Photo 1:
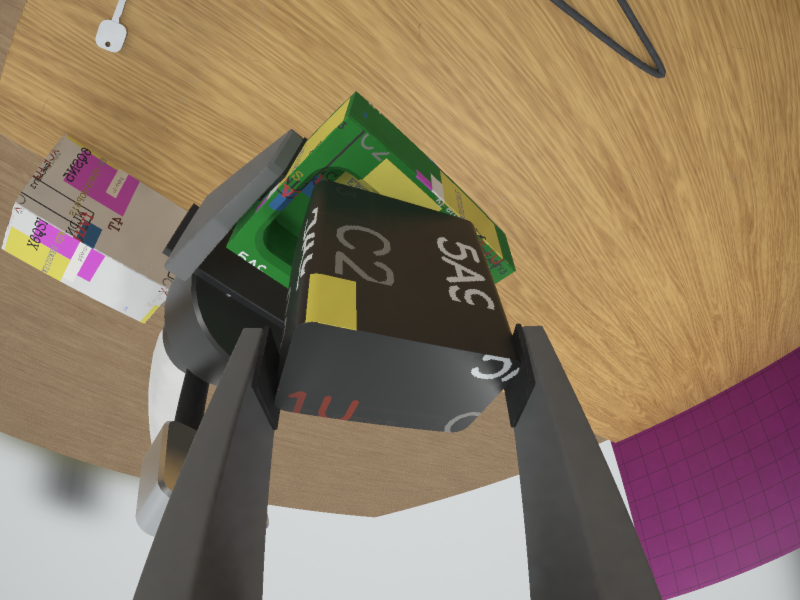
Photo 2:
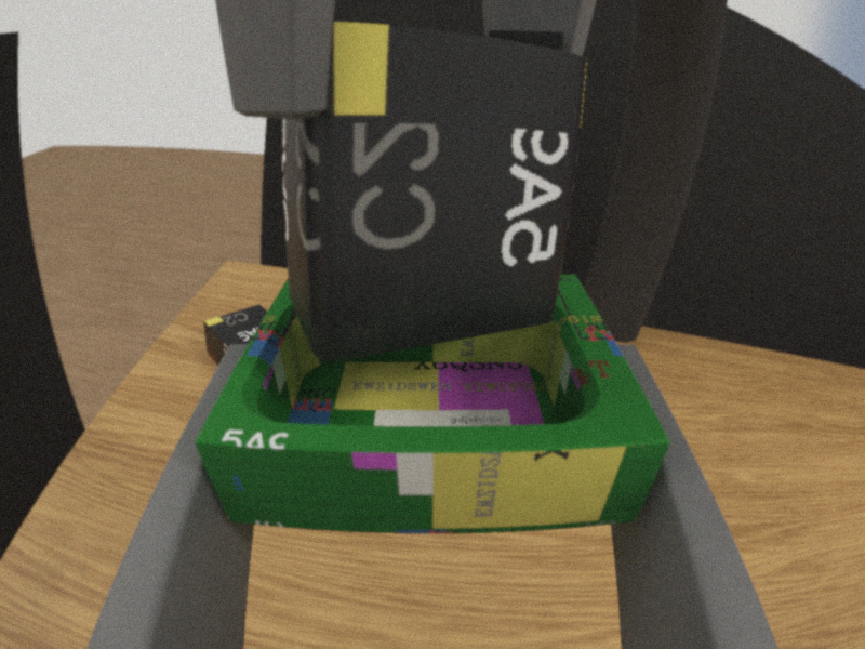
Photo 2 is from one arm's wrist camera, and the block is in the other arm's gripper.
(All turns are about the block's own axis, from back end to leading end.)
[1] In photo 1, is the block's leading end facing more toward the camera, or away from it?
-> away
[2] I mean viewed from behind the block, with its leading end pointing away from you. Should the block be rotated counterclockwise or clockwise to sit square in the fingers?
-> counterclockwise
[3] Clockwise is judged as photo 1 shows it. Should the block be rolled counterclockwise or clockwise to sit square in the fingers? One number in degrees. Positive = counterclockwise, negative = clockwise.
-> 21
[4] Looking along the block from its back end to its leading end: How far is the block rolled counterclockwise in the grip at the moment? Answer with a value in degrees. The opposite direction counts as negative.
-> -21
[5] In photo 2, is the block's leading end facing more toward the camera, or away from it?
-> away
